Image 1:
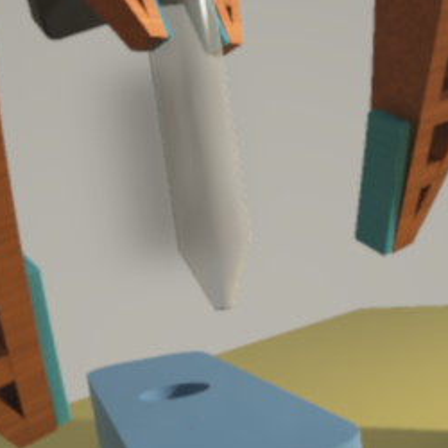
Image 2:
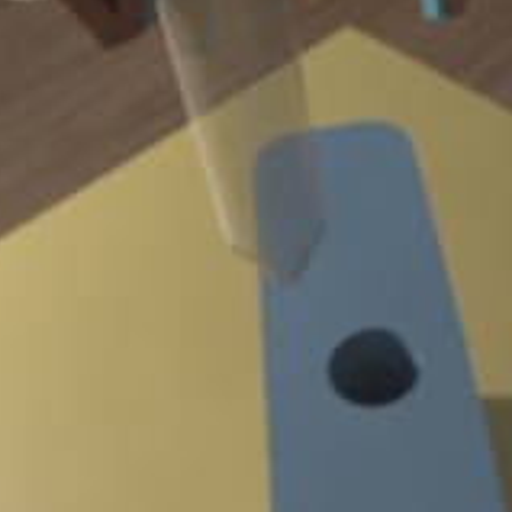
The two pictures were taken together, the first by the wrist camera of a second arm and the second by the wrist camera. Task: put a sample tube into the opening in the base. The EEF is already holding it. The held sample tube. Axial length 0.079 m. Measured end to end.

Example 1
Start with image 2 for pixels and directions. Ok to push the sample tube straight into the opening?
Not yet. Move the sample tube 11 mm right and 9 mm towards the camera. Then slide it straight in.
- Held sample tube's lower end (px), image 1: (223, 308)
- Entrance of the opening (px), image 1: (174, 391)
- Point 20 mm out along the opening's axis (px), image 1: (160, 299)
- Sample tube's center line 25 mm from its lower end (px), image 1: (205, 188)
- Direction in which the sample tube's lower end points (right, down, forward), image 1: [0.15, 0.97, 0.20]
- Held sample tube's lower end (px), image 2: (288, 278)
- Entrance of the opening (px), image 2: (374, 366)
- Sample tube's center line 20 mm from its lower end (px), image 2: (268, 191)
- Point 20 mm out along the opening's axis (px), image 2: (365, 295)
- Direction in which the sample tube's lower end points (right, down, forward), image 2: [0.21, 0.79, 0.58]
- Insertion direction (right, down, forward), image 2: [0.21, 0.79, 0.57]
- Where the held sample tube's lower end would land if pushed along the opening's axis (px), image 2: (302, 336)
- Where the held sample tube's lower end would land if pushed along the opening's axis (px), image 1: (235, 387)
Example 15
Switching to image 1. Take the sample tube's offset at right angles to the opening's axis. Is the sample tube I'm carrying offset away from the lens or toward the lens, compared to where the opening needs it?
It's offset toward the lens.
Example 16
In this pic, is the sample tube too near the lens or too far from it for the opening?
Too near
